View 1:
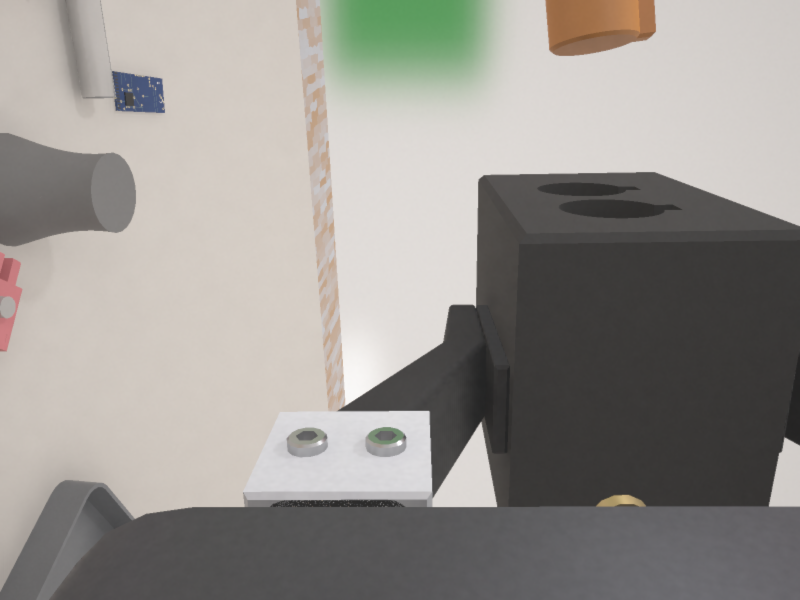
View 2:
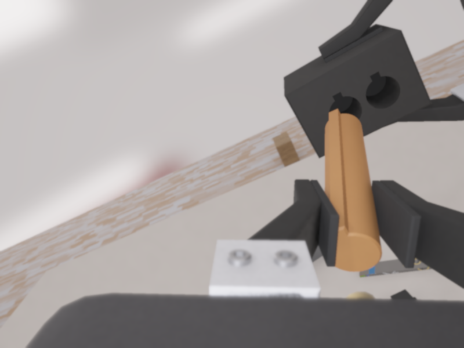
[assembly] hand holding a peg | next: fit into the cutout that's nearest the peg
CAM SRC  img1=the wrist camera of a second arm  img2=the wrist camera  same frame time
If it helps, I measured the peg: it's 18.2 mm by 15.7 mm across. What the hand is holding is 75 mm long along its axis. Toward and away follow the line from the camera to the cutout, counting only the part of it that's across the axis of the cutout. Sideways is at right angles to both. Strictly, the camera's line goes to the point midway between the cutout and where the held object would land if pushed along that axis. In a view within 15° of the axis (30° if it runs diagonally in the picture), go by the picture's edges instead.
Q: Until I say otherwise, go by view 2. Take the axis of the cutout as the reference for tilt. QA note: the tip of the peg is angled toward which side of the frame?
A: Right

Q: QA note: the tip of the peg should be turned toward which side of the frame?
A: Left

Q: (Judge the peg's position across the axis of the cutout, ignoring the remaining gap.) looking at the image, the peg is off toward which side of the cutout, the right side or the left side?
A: the left side

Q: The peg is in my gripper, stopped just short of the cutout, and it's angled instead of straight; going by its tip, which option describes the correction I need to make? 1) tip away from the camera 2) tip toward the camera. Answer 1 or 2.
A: 1
